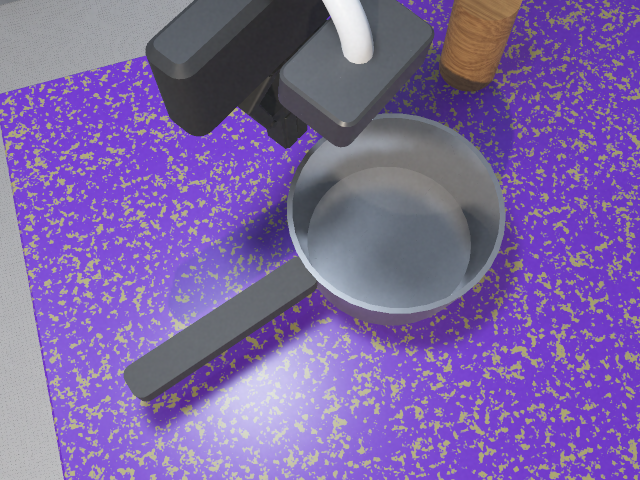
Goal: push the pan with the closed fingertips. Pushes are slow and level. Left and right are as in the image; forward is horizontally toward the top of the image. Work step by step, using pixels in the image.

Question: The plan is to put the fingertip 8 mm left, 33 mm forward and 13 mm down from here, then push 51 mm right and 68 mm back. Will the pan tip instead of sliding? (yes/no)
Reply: Center of mass: [381, 236]
Path: [277, 98] to [354, 187]
The push is 52 mm up, and the edge of the base is 60 mm past the center of mass.
Tipping takes table friction over about 1.2, and most tables have less.
Answer: no
